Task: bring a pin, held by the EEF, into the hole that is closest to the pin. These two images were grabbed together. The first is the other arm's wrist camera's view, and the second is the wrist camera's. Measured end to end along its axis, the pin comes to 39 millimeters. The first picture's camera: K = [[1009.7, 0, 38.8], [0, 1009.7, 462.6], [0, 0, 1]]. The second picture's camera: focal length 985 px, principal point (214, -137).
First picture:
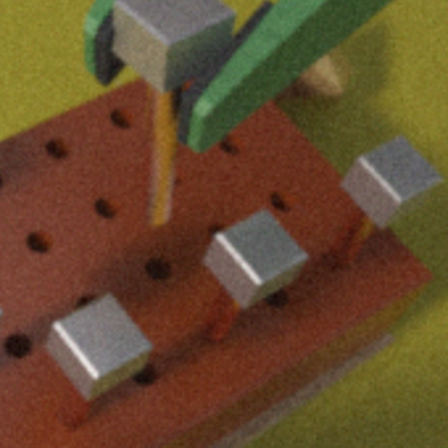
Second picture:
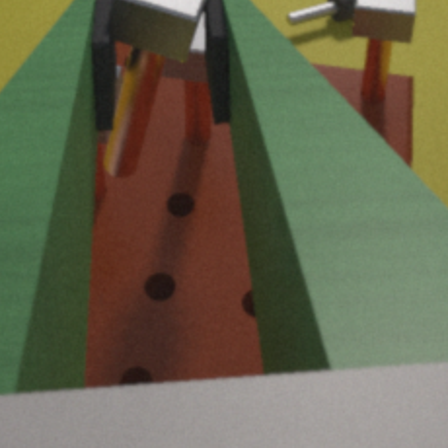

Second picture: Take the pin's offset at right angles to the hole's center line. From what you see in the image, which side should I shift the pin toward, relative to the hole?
The right
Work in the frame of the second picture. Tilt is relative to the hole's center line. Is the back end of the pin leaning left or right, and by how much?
Right, 12°
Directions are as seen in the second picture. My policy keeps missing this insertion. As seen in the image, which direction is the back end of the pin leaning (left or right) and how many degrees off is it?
Right, 12 degrees
